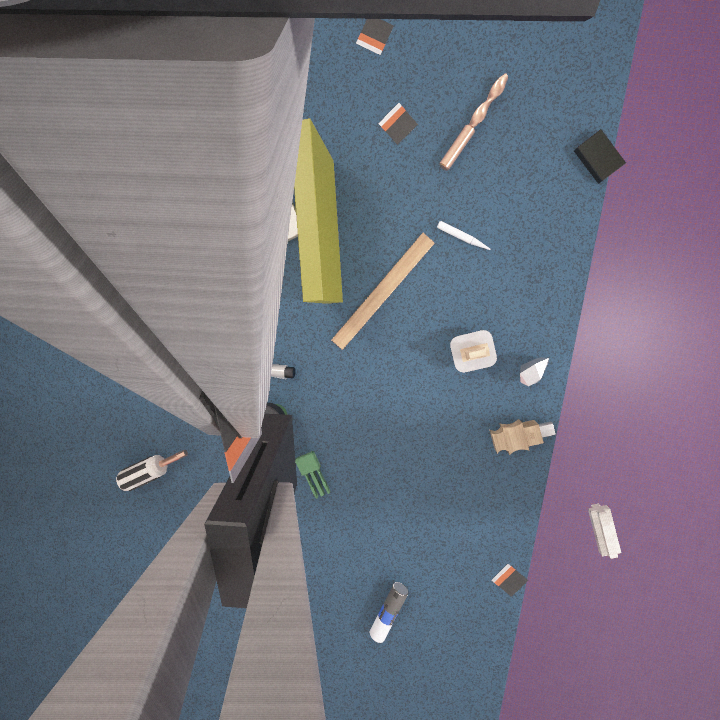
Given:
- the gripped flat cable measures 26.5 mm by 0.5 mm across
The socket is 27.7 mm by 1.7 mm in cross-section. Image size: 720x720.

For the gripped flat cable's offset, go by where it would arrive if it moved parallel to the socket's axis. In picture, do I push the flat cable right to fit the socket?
Yes
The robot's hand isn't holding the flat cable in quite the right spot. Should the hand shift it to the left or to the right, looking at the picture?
It should shift it to the right.
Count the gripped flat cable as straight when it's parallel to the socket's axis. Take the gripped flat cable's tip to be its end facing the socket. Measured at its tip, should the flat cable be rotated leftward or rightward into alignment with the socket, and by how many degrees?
Leftward, 3°
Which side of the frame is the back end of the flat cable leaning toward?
Left
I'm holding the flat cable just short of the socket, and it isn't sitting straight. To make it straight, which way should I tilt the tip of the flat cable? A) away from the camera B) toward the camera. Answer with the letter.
A
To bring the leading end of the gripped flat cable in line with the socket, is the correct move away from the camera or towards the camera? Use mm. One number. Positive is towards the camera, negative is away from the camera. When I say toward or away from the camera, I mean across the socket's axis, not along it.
-4
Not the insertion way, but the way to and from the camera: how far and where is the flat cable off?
4 mm too close to the camera
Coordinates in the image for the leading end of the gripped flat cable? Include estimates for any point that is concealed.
[248, 455]
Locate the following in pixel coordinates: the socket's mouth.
[253, 467]
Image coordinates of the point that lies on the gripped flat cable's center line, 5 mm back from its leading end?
[245, 441]
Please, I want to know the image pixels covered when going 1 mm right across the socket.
3.2
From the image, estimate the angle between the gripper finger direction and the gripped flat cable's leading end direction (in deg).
36°
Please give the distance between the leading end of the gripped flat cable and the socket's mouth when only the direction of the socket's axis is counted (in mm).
8 mm
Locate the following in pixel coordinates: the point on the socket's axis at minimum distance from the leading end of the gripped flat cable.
[250, 448]
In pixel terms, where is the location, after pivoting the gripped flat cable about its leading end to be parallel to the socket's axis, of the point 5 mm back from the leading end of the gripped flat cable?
[246, 442]
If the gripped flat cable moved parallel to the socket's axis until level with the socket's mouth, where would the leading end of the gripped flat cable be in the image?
[251, 475]
